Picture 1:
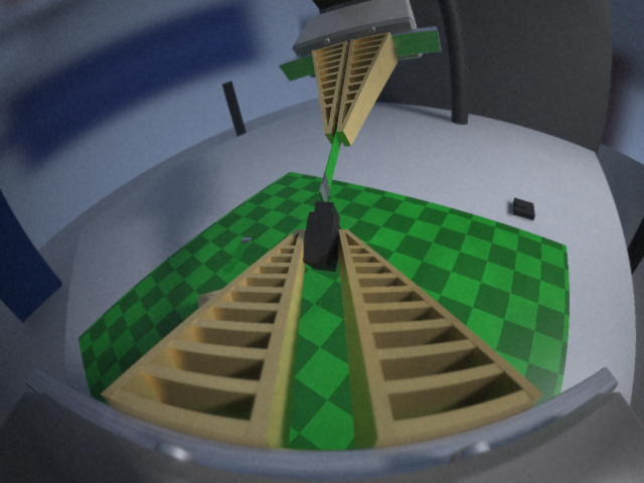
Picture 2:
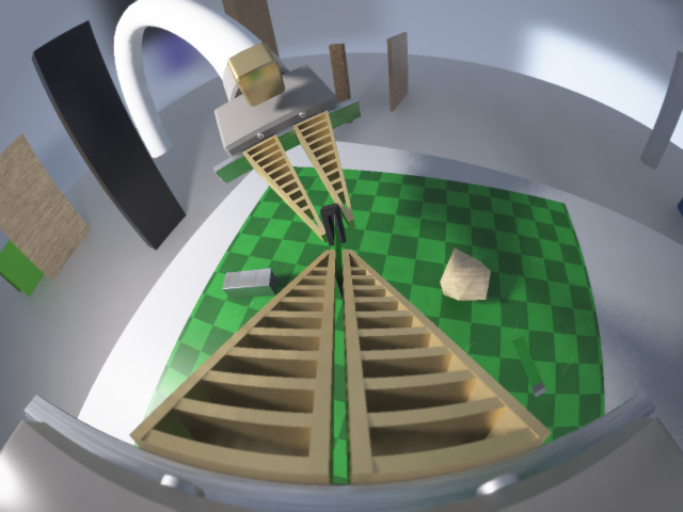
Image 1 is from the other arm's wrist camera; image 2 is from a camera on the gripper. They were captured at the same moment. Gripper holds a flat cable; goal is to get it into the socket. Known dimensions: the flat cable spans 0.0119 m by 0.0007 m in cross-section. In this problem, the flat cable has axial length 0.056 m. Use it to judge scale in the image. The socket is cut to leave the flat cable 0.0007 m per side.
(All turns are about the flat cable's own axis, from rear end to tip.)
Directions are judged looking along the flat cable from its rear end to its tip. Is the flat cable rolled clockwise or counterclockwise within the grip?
counterclockwise

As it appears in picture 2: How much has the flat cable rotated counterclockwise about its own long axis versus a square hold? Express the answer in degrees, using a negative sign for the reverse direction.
13

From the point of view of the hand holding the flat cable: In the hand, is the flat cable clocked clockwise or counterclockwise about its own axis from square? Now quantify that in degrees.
counterclockwise, 13°

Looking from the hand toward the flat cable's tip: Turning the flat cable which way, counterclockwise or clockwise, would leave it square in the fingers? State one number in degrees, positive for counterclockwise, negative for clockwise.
-13
